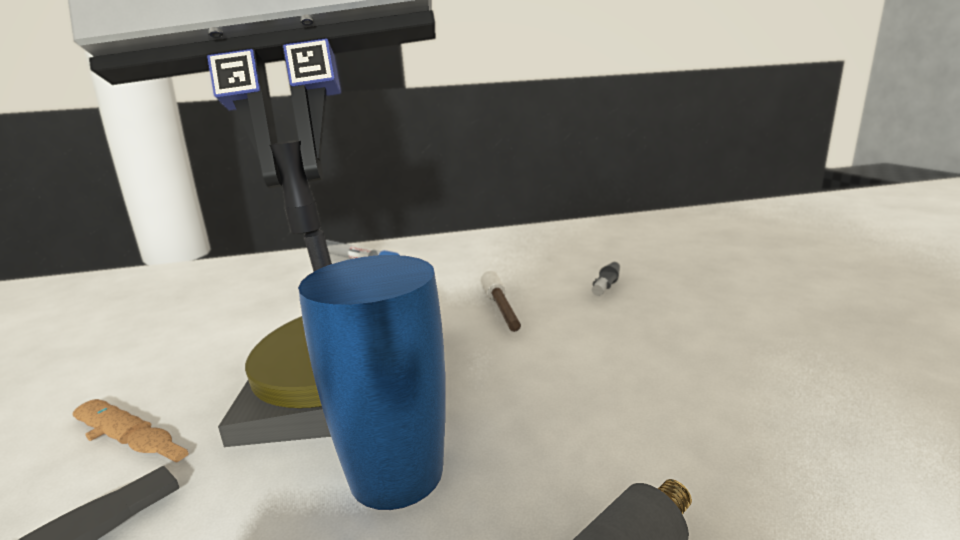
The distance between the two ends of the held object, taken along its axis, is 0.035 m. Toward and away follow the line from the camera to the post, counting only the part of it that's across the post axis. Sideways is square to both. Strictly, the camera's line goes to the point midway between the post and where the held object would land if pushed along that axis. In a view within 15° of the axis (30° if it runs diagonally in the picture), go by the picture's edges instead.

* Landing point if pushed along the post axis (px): (306, 231)
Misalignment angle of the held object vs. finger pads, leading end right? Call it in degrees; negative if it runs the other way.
-2
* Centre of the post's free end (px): (312, 230)
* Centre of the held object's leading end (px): (306, 229)
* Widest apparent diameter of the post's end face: 12 px
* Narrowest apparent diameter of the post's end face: 3 px
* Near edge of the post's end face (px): (312, 231)
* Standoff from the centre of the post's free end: 0.0009 m
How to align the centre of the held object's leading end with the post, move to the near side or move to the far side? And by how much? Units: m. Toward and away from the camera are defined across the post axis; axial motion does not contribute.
0.0006 m to the far side
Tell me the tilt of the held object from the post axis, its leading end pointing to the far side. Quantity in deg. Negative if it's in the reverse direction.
0
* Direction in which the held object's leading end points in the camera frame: [0.11, 0.93, 0.34]
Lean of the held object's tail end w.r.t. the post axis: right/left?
Right
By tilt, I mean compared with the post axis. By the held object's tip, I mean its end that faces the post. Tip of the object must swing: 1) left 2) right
2
